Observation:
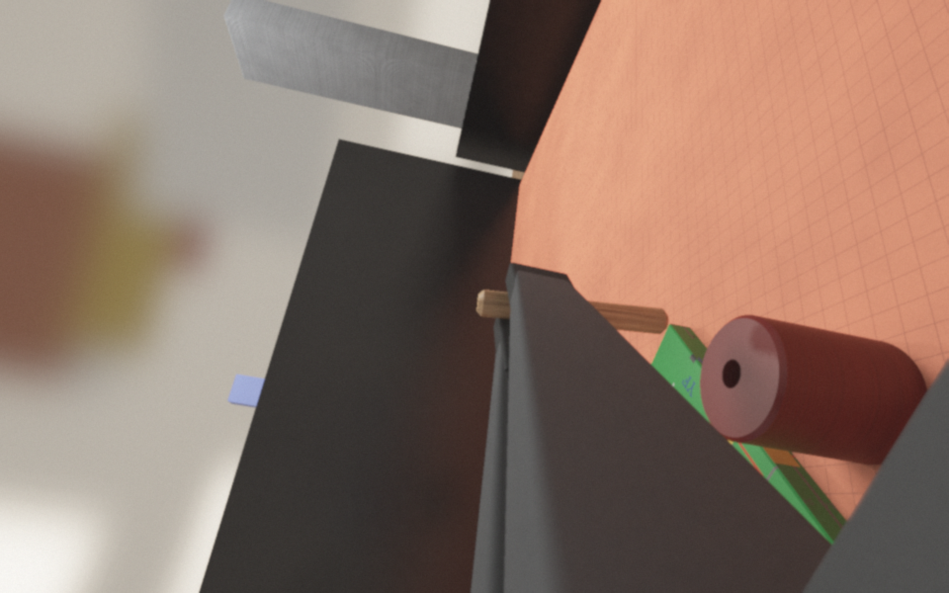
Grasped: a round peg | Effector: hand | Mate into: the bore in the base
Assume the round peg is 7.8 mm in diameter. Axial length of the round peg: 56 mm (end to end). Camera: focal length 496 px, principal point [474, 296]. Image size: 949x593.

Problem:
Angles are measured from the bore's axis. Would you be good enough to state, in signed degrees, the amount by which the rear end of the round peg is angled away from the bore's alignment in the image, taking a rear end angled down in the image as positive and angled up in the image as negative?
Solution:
+5°
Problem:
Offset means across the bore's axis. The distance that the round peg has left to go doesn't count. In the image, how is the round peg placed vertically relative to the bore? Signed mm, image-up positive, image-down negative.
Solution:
+11 mm
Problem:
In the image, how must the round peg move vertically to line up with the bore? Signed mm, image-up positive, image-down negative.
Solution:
-11 mm
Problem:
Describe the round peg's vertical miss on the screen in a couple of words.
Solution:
Too far up
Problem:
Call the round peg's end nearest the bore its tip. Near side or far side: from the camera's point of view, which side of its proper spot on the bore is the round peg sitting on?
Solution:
Far side
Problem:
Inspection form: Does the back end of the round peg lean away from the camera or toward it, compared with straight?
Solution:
The back end leans 4° away from the camera.
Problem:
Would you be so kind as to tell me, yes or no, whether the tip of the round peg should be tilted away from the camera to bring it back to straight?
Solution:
Yes
